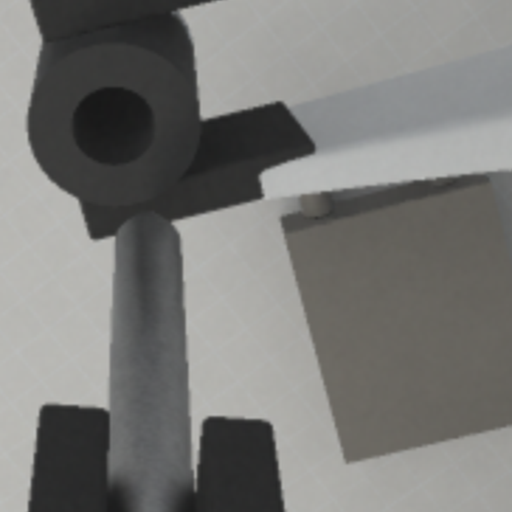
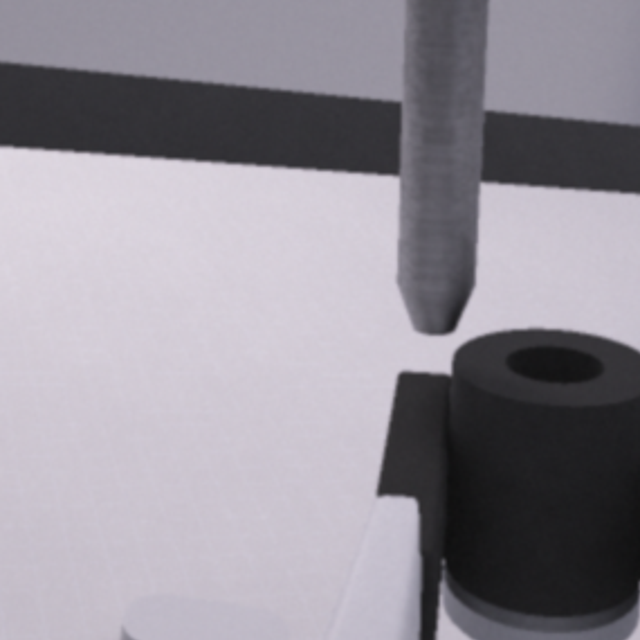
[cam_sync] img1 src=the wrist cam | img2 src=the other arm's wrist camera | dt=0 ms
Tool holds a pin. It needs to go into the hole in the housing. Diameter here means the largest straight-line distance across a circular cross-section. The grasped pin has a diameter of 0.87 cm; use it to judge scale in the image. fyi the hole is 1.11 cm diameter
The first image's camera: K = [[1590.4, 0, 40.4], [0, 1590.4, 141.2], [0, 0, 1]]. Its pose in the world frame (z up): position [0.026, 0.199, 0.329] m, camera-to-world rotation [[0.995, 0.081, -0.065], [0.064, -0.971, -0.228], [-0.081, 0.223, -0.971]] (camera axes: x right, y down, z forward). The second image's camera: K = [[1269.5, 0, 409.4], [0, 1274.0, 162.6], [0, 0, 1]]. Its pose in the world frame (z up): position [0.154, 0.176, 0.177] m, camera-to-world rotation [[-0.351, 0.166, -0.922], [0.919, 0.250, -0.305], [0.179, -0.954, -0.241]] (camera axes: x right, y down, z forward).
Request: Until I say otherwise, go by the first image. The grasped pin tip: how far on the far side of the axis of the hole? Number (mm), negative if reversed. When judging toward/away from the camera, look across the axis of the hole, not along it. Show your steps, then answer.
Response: The first image: tip at (147, 228), hole at (113, 126)
The second image: tip at (434, 328), hole at (554, 364)
Let g be the gap along the axis, d the offset away from the first image's camera, and s the offset to the right in the first image
s ≈ 4.8 mm
In the first image it looks 13.2 mm out along the axis: 0.36 g + 0.93 d - 0.03 s = 13.2
In the second image it looks 2.8 mm out along the axis: 0.93 g + 0.06 d - 0.36 s = 2.8
Solving: g = 4.0 mm, d = 12.8 mm
Answer: 12.8

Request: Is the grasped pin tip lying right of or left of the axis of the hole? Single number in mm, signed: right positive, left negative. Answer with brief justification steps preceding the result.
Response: Tip at (147, 228), hole at (113, 126)
Gap along the axis ≈ 4.0 mm
Pushed straight in, it lands at (147, 215)
Its miss has a component of 35.8 px right
Scale that way ≈ 7.54 px/mm
Offset = 35.8 / 7.54 = 4.7 mm
Answer: 4.7

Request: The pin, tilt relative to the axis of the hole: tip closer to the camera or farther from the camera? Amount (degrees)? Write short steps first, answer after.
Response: Tip at (147, 228)
50 mm back along its center line: (148, 430)
If it were straight, that would be at (148, 430)
The difference has a component of 0.0 px closer to the camera
At about 8.43 px/mm, that's 0.0 / 8.43 = 0.0 mm
Its rear end leans asin(0.0 / 50) = 0° that way
Answer: 0 degrees

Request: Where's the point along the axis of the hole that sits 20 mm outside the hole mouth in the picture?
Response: (110, 185)

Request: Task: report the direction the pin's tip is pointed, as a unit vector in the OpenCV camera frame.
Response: [0.06, -0.36, 0.93]

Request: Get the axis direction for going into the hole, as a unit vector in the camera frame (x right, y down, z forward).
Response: [0.06, -0.36, 0.93]

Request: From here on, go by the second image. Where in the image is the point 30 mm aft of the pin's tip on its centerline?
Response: (445, 56)

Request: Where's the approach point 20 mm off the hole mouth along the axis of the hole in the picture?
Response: (565, 189)

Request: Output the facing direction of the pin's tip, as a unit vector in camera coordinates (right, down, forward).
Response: [-0.03, 0.97, 0.22]

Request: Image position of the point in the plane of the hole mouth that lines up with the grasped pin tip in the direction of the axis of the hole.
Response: (432, 362)

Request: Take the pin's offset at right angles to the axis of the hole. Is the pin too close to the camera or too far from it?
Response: Too close

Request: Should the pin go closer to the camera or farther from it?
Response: Farther

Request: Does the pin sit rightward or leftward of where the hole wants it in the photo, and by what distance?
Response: Leftward, 13.5 mm
